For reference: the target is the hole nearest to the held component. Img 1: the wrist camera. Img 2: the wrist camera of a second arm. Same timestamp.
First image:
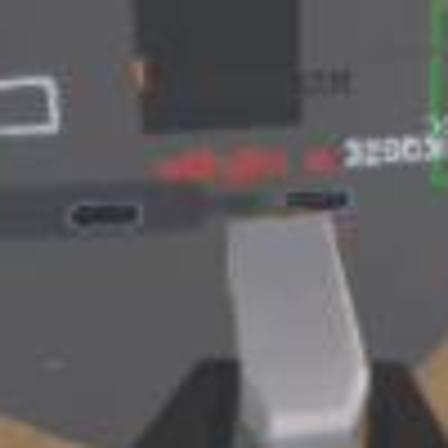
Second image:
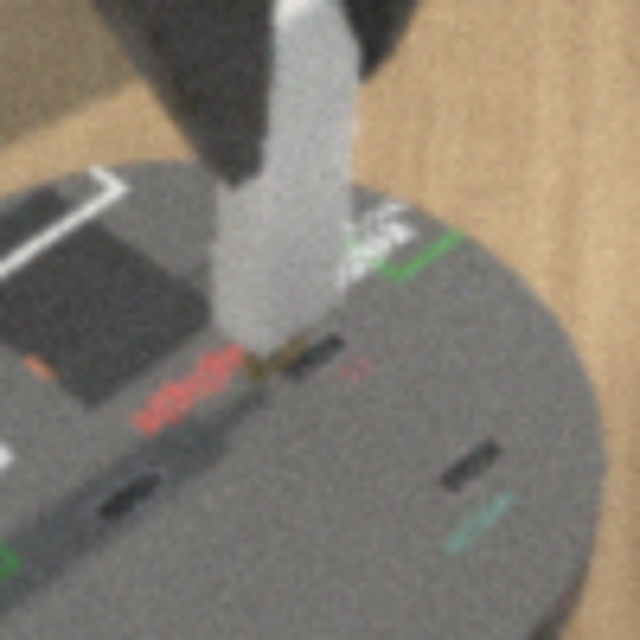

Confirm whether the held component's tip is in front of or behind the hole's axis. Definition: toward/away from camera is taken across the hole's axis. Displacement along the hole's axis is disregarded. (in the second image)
in front

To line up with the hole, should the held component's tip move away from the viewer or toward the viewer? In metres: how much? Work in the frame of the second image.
away, 0.004 m
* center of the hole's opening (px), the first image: (317,201)
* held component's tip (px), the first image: (273,214)
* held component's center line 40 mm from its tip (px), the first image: (306,398)
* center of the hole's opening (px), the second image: (315,357)
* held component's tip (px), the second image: (275,361)
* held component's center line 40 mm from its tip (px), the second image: (290,59)
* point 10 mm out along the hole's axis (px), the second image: (319,289)
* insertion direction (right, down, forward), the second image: [-0.03, 0.64, 0.77]
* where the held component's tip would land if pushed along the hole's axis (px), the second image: (274,385)
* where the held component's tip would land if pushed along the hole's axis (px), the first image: (271,202)
